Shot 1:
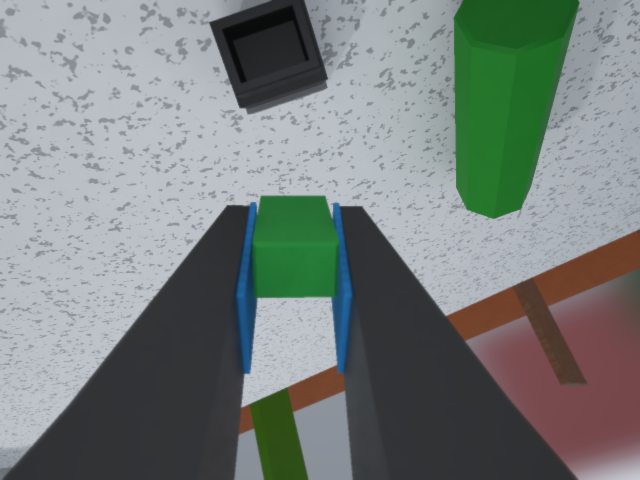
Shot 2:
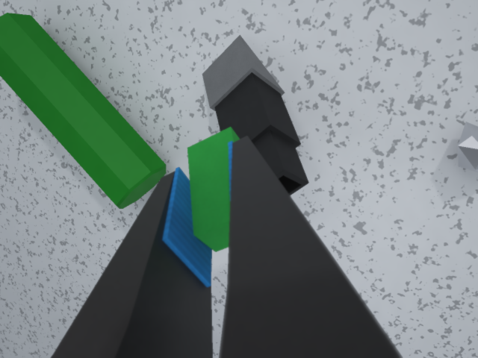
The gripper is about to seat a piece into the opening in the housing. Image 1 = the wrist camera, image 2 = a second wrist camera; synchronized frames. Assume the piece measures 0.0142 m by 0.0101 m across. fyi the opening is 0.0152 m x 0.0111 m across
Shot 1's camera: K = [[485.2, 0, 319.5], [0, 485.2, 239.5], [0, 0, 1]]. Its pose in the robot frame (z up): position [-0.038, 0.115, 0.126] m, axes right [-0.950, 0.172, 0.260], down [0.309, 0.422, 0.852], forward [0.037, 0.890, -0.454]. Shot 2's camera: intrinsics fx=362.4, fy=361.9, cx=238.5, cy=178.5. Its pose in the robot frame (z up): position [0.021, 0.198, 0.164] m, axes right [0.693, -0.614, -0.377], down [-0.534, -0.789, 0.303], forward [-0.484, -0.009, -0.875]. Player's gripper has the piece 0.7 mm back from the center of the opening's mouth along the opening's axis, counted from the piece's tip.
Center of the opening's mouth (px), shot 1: [266, 44]
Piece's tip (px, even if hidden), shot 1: [293, 216]
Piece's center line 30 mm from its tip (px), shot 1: [295, 270]
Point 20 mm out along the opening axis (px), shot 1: [259, 29]
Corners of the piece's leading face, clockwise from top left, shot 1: [263, 197], [322, 197], [321, 235], [264, 235]
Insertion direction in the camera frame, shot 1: [-0.05, -0.26, 0.96]
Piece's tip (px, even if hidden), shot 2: [217, 146]
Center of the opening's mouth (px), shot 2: [276, 191]
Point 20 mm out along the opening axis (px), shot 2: [292, 239]
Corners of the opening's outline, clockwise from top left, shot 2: [252, 197], [283, 175], [301, 184], [271, 205]
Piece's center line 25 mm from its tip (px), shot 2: [227, 216]
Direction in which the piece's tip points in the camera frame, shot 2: [-0.14, -0.75, 0.64]
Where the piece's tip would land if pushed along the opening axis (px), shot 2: [216, 144]
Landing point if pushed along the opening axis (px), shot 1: [293, 216]
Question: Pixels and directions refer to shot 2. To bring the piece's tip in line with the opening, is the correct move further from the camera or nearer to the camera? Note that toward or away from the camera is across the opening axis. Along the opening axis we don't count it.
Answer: Further
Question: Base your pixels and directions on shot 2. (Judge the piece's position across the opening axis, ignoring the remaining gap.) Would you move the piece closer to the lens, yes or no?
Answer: No
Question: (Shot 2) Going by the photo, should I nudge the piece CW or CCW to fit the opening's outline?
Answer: Nudge it 19° CCW.
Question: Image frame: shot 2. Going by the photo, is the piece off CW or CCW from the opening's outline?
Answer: It's off 19° CW.
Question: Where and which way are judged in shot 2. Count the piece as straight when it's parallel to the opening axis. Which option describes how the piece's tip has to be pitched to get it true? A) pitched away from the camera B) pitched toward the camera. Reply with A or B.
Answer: B
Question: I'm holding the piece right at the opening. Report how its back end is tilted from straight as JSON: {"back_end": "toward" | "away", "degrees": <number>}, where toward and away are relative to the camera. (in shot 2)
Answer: {"back_end": "toward", "degrees": 4}
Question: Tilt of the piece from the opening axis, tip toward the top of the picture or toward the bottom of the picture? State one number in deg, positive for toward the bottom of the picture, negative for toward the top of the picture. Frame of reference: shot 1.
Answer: -5
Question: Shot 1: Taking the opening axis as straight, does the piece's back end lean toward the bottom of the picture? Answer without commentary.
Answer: Yes
